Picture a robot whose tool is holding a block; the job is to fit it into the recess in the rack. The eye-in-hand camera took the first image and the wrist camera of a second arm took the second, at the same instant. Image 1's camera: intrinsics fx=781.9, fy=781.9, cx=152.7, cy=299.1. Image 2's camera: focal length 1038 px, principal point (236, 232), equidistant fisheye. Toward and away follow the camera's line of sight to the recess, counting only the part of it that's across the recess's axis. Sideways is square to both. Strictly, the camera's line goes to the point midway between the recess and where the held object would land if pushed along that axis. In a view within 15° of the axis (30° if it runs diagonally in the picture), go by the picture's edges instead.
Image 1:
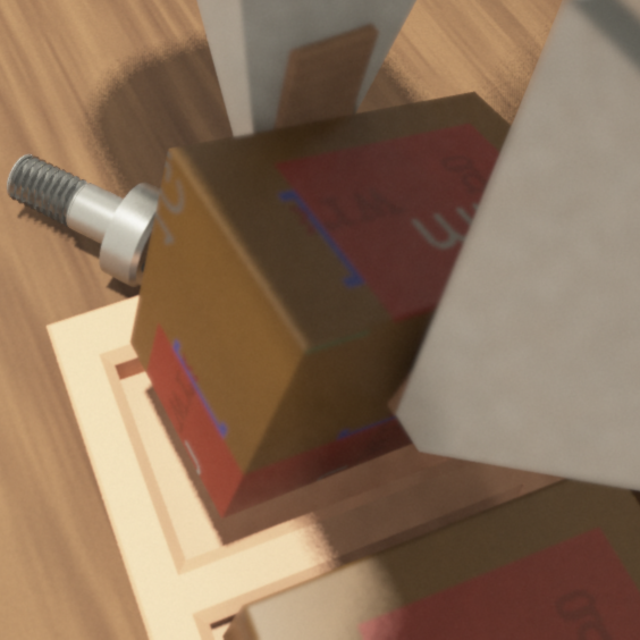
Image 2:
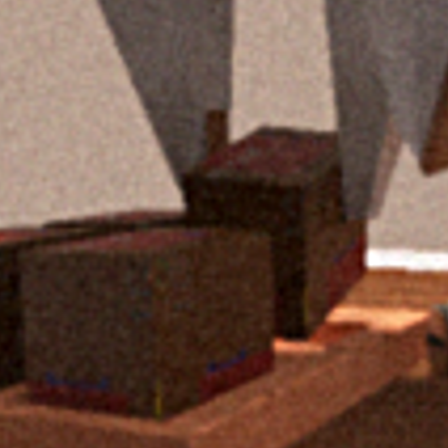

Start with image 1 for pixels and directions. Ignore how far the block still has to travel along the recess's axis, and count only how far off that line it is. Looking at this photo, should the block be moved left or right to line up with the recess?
It should be moved left.
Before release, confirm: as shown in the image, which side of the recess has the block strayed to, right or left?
Right
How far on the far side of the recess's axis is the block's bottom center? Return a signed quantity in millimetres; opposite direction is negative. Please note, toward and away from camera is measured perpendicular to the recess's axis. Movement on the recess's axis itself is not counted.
0.8
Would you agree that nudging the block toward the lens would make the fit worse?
No
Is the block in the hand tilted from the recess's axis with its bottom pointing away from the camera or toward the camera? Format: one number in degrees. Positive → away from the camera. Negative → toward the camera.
-14.6
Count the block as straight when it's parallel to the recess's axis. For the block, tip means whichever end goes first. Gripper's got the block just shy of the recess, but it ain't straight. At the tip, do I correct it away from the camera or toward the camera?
Away
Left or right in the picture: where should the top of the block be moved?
Left
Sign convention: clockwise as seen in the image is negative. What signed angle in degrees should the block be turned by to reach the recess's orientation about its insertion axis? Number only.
-4.2
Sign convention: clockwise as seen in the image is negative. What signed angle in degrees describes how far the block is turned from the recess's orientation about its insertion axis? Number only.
4.2
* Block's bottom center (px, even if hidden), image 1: (308, 379)
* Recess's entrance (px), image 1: (294, 400)
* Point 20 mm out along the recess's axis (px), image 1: (314, 351)
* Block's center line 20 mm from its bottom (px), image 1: (351, 298)
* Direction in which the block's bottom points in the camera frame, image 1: [-0.14, 0.63, 0.76]
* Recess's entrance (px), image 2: (285, 329)
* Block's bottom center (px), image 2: (282, 298)
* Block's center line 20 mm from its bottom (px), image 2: (282, 225)
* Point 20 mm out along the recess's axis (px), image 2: (283, 253)
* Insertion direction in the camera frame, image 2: [0.04, 1.00, 0.09]
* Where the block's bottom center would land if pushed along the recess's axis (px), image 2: (283, 330)
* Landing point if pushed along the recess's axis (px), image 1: (300, 399)
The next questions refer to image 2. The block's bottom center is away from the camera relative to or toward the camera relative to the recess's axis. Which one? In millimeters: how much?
Toward, 1.0 mm
